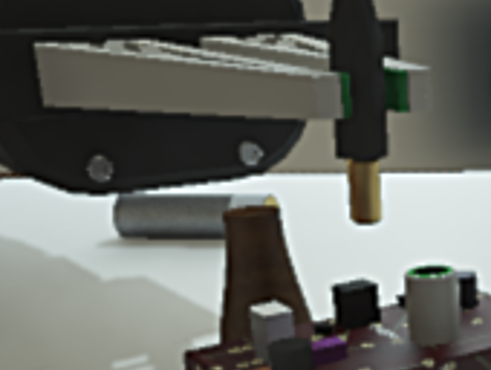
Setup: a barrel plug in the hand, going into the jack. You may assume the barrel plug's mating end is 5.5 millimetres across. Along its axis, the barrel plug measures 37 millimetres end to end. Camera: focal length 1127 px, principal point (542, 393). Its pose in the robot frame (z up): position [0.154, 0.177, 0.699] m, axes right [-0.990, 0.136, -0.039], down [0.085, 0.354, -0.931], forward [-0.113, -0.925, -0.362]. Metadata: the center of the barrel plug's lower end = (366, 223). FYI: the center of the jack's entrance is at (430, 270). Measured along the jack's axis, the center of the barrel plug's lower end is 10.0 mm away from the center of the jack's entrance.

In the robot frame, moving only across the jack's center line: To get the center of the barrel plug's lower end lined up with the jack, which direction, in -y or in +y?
-y
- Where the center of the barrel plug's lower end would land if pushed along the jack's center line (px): (372, 281)
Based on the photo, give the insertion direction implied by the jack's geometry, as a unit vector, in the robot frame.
[0.00, 0.00, -1.00]
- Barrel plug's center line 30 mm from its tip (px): (354, 34)
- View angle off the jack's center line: 75°
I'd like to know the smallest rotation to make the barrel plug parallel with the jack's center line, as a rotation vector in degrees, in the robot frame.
[-1, 2, 0]
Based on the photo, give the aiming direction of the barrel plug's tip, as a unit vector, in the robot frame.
[0.03, 0.02, -1.00]
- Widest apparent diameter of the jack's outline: 35 px
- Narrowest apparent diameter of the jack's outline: 9 px
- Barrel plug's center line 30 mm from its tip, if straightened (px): (348, 34)
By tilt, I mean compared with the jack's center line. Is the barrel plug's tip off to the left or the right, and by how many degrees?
The left, 2°
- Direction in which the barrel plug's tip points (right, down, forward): [0.01, 0.94, 0.34]
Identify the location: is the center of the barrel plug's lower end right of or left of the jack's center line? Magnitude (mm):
Left, 10.0 mm
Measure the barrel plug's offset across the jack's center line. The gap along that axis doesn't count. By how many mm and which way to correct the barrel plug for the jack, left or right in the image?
10.0 mm right
